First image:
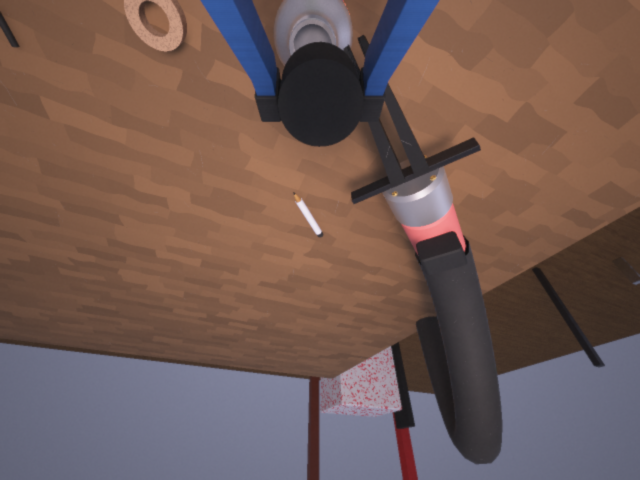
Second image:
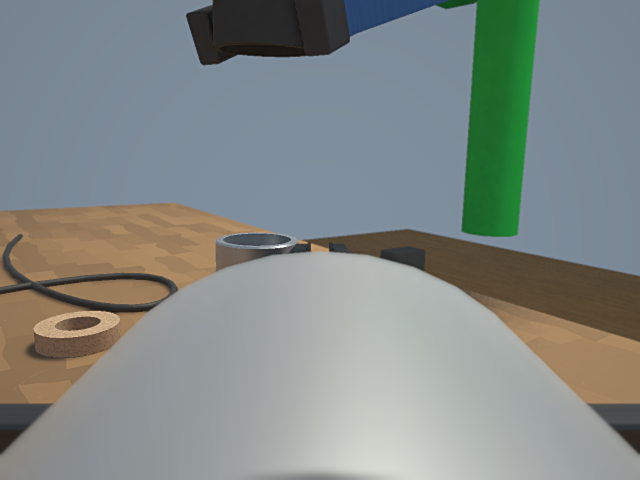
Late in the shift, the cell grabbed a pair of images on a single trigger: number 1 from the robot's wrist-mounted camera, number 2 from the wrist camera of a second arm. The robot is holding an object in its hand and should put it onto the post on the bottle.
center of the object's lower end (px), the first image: (319, 87)
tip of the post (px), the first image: (312, 48)
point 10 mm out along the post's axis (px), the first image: (312, 53)
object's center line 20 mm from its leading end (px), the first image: (320, 106)
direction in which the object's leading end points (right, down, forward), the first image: [-0.03, -0.77, 0.63]
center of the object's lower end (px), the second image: (266, 51)
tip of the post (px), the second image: (257, 239)
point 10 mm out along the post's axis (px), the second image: (257, 212)
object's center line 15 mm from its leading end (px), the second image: (266, 3)
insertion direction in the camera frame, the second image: [-0.02, 0.98, 0.18]
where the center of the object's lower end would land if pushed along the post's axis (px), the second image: (266, 240)
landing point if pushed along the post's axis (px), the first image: (319, 49)
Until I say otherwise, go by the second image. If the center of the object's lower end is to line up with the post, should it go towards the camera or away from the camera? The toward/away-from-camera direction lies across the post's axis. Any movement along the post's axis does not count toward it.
away
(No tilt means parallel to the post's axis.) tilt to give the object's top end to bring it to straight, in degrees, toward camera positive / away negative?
-3°
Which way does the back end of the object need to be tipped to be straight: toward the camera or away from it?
The back end needs to be tipped away from the camera.
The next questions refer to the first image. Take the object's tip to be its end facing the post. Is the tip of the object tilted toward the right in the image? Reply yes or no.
no
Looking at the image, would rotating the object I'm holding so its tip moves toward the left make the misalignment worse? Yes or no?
Yes
